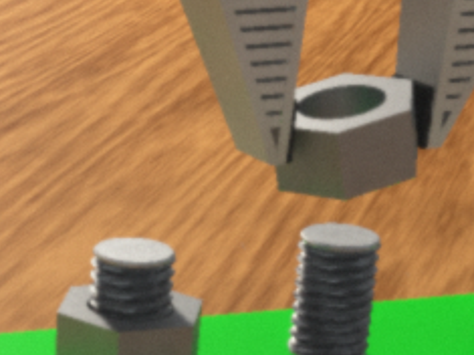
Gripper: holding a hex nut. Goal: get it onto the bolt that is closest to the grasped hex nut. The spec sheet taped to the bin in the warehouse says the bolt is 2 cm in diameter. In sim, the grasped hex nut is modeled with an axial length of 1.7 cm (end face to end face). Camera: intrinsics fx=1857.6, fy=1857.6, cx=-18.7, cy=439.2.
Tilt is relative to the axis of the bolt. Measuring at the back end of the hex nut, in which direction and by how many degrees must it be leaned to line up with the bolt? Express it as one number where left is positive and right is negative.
-11.5°
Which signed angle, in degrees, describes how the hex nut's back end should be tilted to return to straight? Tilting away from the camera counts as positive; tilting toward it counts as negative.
+8.6°
